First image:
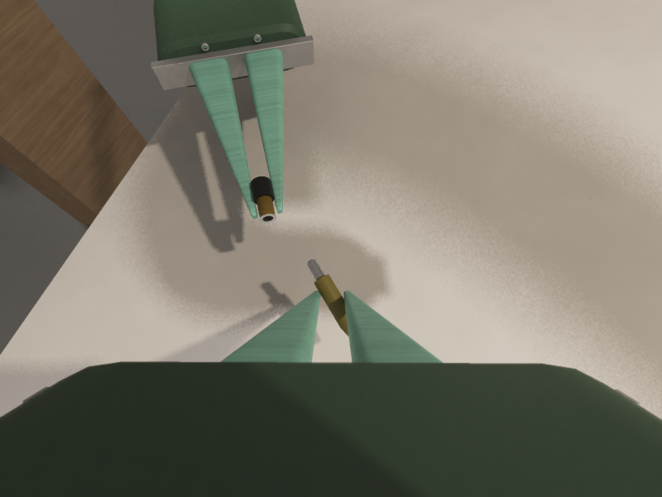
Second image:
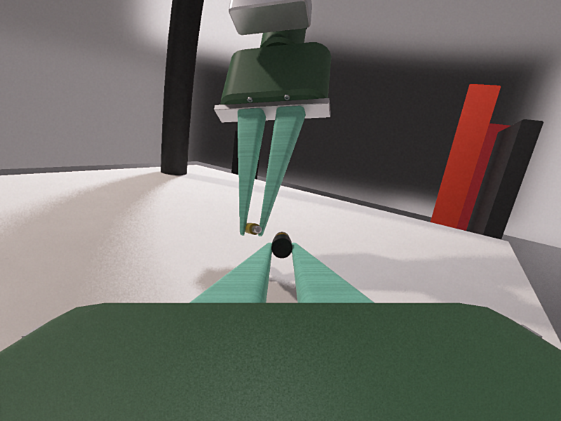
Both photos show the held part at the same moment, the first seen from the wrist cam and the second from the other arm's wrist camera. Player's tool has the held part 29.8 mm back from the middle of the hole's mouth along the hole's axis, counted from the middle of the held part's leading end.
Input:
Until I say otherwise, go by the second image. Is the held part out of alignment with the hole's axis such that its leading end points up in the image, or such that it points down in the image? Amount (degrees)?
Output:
Up, 7.1°
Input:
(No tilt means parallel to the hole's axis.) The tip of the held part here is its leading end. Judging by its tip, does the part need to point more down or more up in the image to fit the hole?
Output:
down
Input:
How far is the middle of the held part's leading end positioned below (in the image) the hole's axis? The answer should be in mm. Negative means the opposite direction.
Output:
-1
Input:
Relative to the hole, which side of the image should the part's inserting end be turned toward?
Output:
Left
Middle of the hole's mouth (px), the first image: (268, 218)
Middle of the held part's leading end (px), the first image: (310, 260)
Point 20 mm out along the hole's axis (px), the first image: (274, 251)
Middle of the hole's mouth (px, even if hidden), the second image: (281, 239)
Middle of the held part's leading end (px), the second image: (258, 229)
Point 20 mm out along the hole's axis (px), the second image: (281, 233)
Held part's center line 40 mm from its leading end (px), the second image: (247, 227)
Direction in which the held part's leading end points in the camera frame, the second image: [0.29, 0.00, -0.96]
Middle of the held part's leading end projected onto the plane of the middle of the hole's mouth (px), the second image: (254, 237)
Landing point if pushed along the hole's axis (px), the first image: (298, 211)
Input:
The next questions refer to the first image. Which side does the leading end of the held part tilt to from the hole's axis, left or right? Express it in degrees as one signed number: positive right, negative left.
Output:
-17.3
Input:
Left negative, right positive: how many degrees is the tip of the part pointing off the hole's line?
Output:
-17.3°
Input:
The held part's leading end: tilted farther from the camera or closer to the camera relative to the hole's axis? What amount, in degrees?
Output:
Closer, 7.2°
